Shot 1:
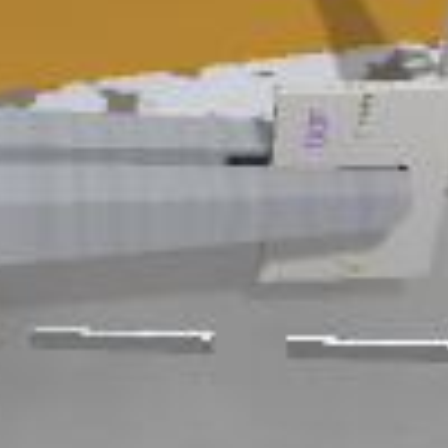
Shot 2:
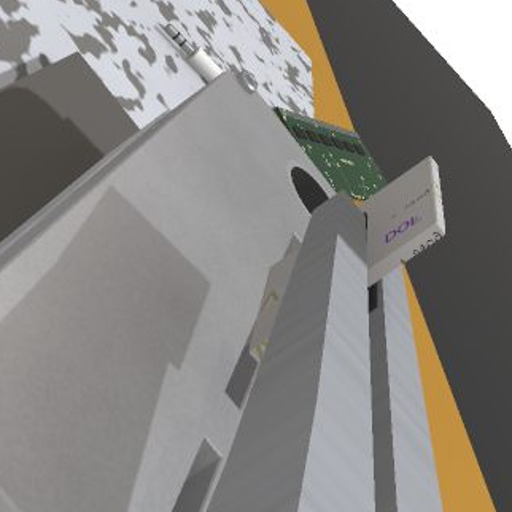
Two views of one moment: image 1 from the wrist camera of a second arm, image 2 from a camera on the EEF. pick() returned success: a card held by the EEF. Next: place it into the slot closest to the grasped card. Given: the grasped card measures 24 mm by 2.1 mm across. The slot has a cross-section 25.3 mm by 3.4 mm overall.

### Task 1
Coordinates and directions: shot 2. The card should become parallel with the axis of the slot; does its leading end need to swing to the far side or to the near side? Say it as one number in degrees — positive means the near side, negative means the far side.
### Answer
0

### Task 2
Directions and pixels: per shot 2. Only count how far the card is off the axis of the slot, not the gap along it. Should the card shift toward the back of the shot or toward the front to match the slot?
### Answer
Toward the back

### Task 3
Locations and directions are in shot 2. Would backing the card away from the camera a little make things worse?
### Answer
No

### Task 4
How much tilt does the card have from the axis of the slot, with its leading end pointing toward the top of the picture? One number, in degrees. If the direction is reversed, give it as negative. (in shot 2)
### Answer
0

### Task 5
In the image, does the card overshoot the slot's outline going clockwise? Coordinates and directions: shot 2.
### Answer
No.

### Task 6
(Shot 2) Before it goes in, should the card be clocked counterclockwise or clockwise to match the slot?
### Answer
clockwise

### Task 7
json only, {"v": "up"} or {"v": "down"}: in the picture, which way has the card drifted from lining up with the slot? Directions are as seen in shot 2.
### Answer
{"v": "up"}

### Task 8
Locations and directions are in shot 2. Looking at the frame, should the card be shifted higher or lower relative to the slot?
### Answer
Lower
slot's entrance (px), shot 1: (376, 350)
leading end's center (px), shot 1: (342, 274)
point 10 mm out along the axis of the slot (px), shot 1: (386, 299)
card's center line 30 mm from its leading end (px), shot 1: (370, 97)
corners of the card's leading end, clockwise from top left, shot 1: (258, 272), (424, 267), (427, 277), (259, 282)
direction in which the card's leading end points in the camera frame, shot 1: [-0.03, 0.63, 0.77]
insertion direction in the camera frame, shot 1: [-0.03, 0.63, 0.77]
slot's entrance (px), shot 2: (251, 356)
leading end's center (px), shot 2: (263, 312)
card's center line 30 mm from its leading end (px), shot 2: (426, 199)
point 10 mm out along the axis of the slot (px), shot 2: (301, 322)
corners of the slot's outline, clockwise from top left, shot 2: (260, 312), (272, 327), (240, 409), (225, 391)
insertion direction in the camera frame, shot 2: [-0.80, 0.58, 0.15]
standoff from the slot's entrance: 0.009 m
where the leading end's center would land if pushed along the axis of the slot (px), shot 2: (218, 343)
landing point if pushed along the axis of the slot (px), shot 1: (335, 319)
